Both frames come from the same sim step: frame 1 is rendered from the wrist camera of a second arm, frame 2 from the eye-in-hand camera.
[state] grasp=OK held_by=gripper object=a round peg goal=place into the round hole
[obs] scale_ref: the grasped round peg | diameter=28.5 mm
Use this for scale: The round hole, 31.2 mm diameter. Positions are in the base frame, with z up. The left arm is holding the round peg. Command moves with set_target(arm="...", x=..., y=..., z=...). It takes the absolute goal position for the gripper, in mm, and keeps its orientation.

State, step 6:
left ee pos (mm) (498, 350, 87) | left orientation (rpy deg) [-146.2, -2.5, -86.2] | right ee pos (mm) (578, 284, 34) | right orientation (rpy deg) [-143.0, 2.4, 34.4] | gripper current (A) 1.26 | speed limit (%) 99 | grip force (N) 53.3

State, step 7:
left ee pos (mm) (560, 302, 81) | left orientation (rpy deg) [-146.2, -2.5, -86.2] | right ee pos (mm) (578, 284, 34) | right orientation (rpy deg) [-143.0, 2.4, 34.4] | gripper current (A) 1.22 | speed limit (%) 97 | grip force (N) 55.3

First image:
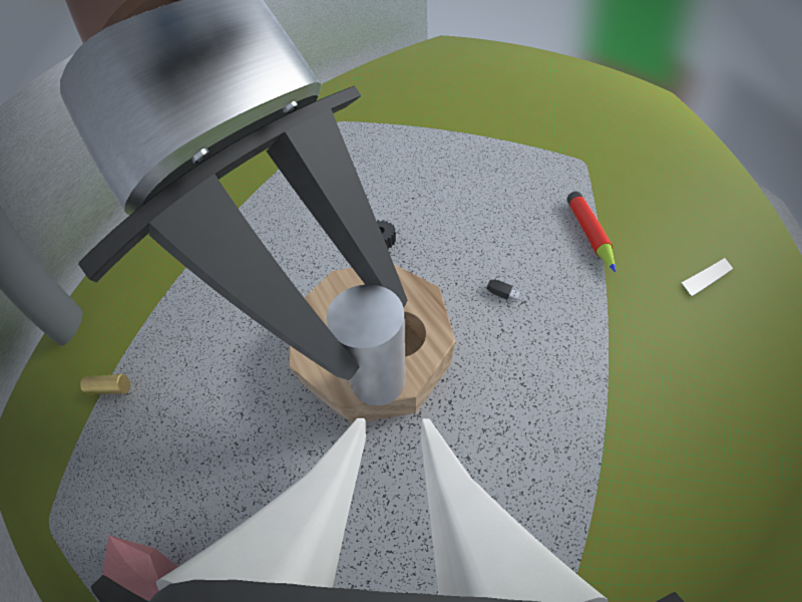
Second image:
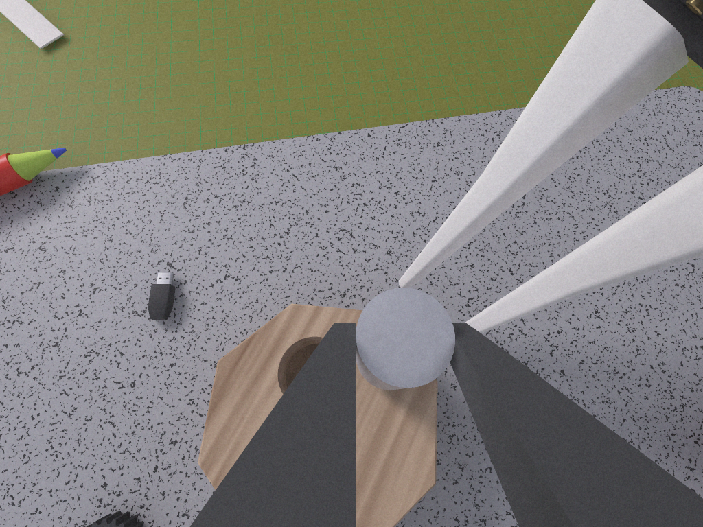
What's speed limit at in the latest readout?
97%
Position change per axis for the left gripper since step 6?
(62, -48, -6)
